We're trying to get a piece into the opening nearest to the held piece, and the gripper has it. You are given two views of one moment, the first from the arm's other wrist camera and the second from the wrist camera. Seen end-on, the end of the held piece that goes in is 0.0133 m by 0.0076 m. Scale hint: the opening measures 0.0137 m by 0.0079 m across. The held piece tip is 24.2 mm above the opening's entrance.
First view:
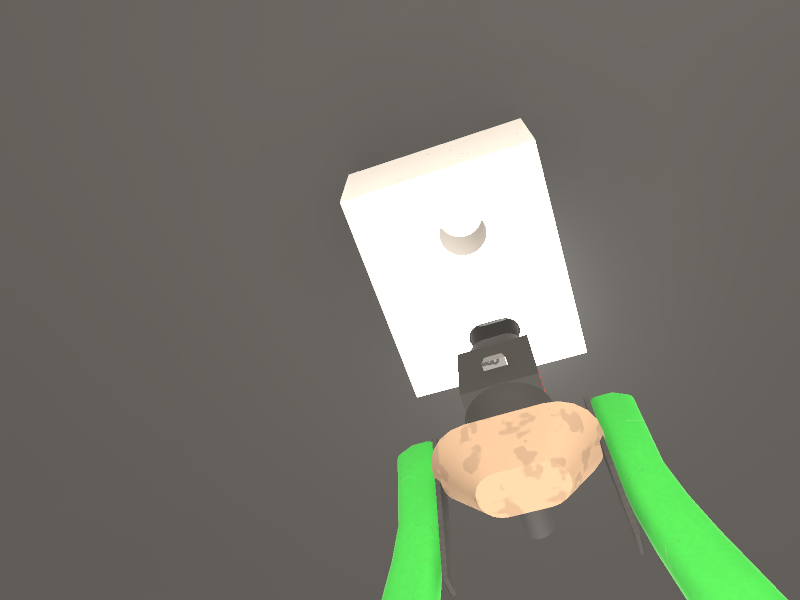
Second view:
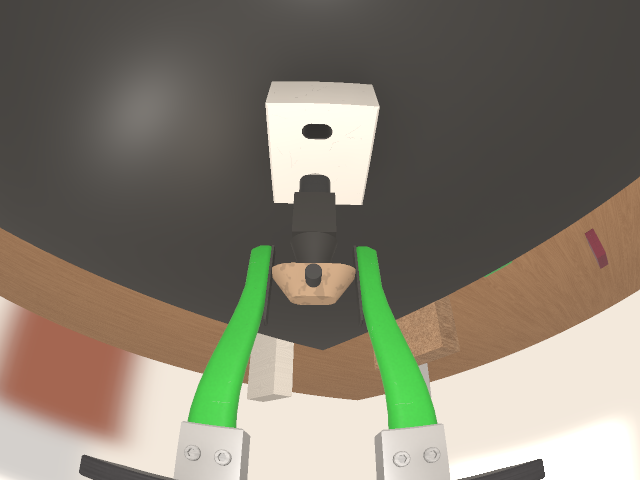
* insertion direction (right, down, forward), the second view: [0.01, -0.78, 0.63]
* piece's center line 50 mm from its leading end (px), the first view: (520, 472)

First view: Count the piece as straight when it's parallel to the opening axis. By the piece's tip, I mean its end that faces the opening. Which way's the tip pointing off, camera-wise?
Away from the camera.

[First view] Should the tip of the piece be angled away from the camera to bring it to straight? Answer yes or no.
no
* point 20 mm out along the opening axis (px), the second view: (317, 156)
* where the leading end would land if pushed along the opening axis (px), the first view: (487, 304)
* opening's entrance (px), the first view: (494, 334)
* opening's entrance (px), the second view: (317, 131)
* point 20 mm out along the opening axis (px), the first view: (502, 373)

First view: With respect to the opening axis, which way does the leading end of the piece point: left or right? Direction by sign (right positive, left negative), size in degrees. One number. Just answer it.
0
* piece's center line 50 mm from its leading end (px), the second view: (313, 287)
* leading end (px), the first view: (497, 349)
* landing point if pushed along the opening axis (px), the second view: (315, 148)

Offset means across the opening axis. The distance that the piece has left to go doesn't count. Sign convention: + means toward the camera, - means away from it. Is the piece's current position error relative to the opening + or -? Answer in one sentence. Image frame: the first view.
The error is +.
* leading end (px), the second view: (315, 180)
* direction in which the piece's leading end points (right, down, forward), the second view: [0.01, -0.85, 0.53]

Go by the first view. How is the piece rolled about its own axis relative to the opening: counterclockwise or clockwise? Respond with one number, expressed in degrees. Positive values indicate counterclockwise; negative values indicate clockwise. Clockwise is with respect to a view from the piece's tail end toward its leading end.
1
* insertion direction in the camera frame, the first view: [0.02, -0.46, 0.89]

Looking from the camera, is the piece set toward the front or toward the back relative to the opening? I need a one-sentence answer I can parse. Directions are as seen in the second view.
It is set toward the back.

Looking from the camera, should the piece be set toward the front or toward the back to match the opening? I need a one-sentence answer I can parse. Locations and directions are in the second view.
It should be set toward the front.
